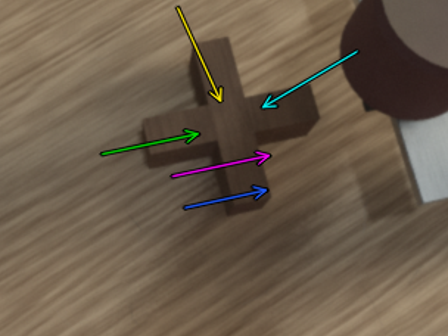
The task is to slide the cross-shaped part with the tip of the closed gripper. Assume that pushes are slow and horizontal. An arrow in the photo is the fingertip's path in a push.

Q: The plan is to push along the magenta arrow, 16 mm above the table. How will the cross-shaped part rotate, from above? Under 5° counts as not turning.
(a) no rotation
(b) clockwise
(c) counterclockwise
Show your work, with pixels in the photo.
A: The push goes from [172, 176] to [268, 155].
In the photo, it goes mostly right.
The center of mass is at [227, 127].
The push's line passes below the center of mass.
Pushing right, below the center of mass, turns it counterclockwise.
Answer: c
